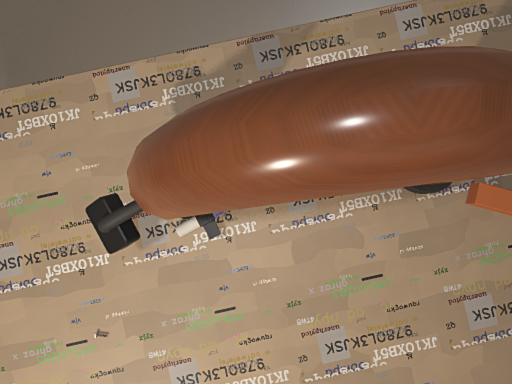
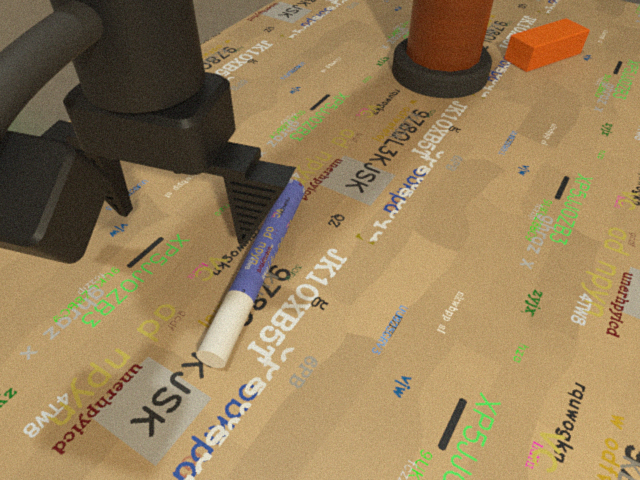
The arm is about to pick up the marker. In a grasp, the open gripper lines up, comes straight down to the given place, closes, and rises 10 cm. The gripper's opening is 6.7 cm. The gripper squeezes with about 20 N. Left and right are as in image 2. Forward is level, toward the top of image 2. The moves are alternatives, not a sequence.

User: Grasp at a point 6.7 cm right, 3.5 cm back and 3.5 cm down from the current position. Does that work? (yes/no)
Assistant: no

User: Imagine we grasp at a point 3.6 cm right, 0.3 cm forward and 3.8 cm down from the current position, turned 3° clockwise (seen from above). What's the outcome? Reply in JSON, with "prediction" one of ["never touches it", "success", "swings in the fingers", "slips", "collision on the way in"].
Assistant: {"prediction": "success"}

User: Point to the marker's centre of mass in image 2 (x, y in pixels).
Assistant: (258, 261)
